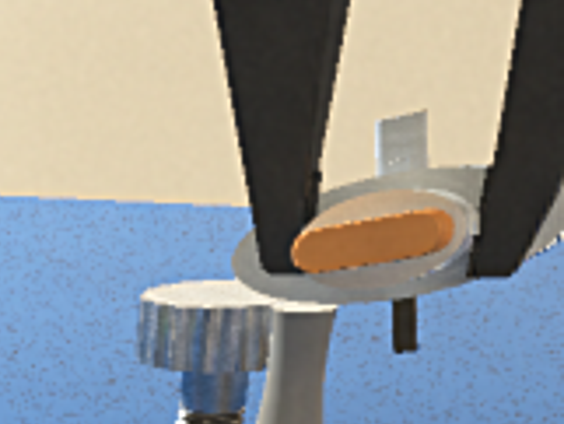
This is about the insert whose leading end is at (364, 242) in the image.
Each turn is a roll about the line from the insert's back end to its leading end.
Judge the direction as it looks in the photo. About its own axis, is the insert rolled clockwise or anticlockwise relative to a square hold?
anticlockwise
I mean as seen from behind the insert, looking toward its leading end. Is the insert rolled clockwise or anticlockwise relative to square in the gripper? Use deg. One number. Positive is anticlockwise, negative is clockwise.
-11
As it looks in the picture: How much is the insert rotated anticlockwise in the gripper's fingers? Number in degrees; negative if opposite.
+11
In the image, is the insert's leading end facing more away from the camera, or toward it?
toward
